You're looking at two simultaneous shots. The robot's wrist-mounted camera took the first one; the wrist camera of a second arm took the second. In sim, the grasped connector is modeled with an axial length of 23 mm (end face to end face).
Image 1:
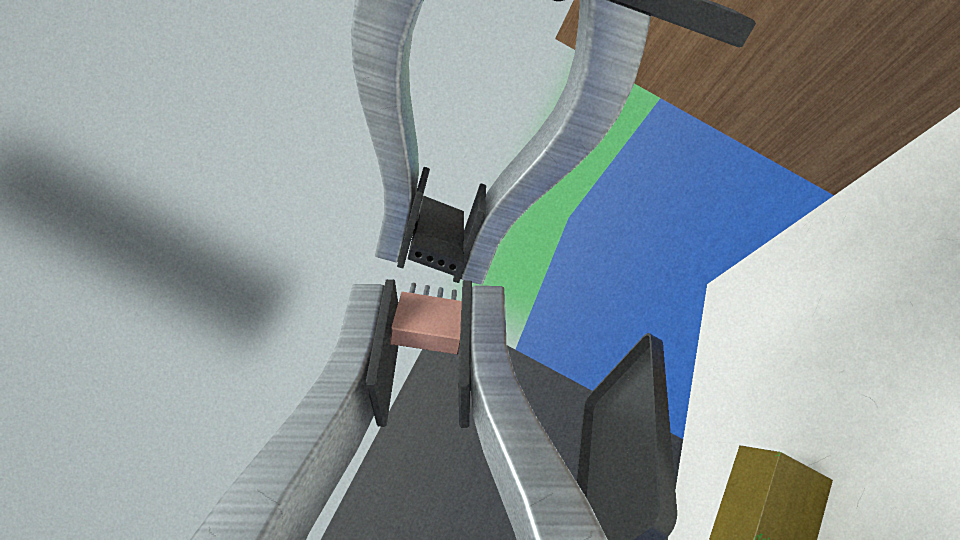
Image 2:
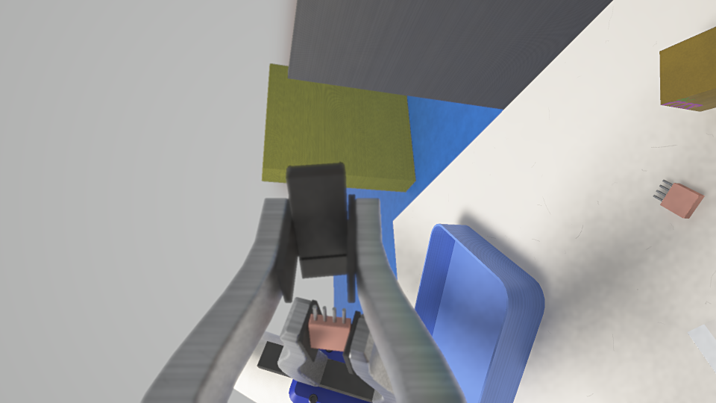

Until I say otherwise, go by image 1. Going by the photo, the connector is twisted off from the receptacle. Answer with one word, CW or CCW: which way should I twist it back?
CW
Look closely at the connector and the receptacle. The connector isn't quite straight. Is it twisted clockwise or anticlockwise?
anticlockwise
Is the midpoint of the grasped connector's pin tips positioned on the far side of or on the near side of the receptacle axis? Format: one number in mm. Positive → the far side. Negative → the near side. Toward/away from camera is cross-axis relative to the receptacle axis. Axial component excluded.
-1.6
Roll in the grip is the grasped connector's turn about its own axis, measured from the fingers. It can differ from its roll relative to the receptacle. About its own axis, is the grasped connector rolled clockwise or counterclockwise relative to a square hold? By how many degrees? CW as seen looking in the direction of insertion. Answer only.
10° clockwise
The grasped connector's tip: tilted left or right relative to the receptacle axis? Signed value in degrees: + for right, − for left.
2
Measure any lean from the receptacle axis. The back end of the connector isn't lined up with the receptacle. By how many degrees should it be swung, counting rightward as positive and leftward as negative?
+2°
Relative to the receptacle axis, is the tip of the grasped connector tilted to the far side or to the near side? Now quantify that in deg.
1° to the far side
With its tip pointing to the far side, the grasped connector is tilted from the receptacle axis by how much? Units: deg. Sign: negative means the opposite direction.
1
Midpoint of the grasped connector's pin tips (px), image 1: (434, 288)
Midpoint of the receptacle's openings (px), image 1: (435, 261)
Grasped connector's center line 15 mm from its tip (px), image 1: (428, 320)
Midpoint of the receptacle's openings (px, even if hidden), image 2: (325, 270)
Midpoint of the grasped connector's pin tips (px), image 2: (329, 308)
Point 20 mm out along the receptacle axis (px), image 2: (329, 308)
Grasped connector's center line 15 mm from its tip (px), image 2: (330, 332)
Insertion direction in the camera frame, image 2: [-0.02, -0.79, -0.62]
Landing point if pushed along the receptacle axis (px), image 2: (325, 274)
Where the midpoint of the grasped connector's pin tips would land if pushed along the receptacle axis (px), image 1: (437, 256)
